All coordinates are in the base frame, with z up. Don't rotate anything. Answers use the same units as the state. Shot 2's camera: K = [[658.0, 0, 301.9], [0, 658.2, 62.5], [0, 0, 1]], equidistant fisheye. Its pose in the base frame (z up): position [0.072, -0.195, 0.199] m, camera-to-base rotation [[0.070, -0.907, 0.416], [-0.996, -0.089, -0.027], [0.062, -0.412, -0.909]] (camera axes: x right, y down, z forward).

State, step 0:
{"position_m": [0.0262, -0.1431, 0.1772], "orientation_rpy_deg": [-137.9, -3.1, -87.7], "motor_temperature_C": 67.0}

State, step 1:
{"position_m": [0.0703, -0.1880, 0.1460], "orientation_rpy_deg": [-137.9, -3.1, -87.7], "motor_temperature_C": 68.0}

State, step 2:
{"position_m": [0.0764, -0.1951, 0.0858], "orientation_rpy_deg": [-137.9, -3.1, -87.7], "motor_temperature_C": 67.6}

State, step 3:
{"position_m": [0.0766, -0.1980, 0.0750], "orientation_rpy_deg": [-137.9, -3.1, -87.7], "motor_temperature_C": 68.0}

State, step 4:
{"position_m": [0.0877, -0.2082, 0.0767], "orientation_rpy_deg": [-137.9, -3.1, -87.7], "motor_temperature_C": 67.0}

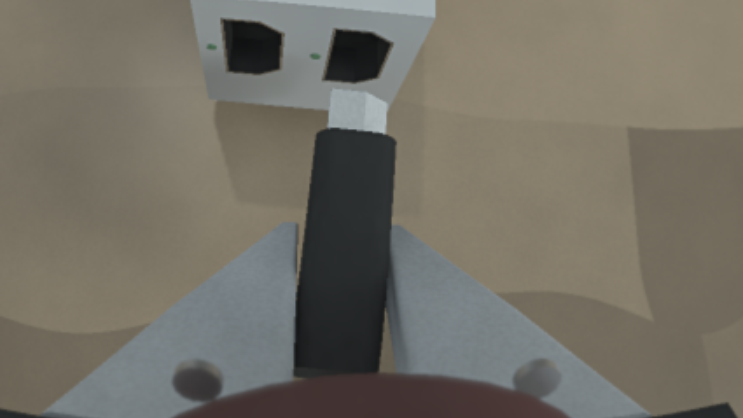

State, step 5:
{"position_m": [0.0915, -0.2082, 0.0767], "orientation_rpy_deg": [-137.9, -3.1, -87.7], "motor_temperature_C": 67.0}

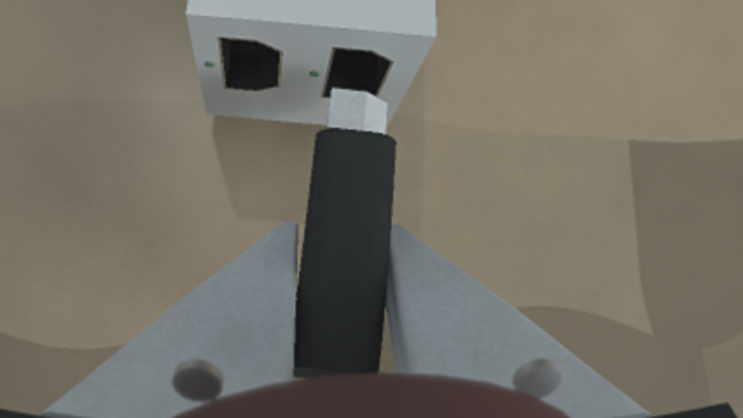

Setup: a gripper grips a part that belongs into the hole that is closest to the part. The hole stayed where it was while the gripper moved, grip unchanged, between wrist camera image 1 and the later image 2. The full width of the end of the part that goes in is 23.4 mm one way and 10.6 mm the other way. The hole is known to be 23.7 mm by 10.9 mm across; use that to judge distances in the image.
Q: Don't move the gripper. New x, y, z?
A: [0.0915, -0.2082, 0.0767]

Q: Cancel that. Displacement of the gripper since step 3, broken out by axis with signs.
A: [0.0149, -0.0102, 0.0017]

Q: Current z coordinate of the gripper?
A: 0.0767 m
